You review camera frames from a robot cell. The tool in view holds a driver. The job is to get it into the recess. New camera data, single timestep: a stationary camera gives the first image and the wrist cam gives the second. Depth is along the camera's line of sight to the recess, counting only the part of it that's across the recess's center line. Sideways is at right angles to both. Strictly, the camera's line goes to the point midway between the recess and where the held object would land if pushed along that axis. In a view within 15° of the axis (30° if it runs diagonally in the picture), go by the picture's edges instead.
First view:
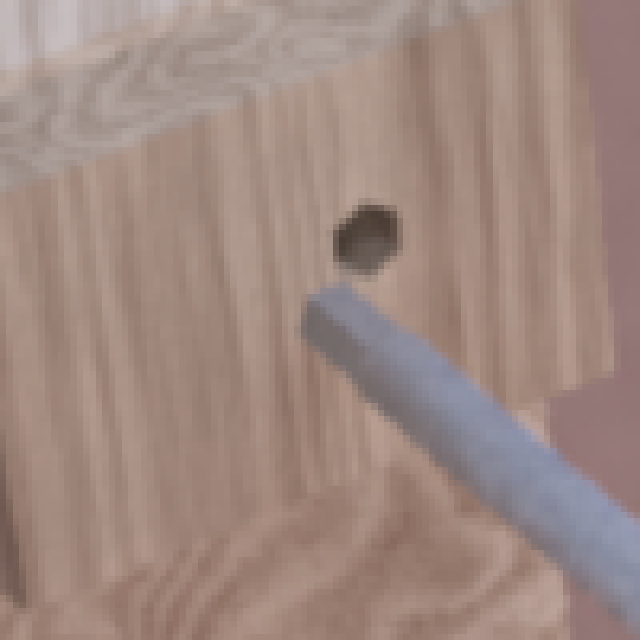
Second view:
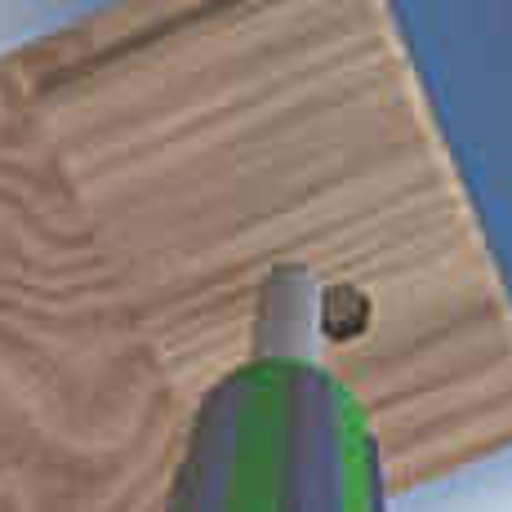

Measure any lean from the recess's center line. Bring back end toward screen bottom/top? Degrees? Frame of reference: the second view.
Toward screen bottom, 6.3°
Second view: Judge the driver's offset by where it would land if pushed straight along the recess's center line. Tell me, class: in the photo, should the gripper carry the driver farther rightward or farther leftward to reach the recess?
It should carry it farther rightward.
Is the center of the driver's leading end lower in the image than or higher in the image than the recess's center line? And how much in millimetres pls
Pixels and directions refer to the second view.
higher, 3 mm
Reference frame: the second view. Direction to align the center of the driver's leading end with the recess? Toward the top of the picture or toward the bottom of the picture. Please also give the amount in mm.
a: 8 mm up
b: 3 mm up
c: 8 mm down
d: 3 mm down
d
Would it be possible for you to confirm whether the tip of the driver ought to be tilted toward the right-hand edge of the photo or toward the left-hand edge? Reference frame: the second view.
It ought to be tilted toward the left-hand edge.
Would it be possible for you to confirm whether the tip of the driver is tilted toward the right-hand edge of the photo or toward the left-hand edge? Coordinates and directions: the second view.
It is tilted toward the right-hand edge.
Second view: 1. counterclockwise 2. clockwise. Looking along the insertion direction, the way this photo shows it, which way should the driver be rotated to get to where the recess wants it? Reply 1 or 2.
1
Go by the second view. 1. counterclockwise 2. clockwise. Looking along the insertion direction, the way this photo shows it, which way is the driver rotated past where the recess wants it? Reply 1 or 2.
2
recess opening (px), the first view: (366, 241)
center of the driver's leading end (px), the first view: (331, 316)
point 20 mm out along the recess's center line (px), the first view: (518, 335)
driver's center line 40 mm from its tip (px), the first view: (584, 533)
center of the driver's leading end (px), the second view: (289, 288)
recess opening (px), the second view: (340, 312)
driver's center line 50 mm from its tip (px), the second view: (284, 368)
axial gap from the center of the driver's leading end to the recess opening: 2 mm
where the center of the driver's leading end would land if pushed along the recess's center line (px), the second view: (288, 283)
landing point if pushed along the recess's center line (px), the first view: (315, 306)
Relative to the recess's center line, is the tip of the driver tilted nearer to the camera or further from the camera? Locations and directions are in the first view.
further
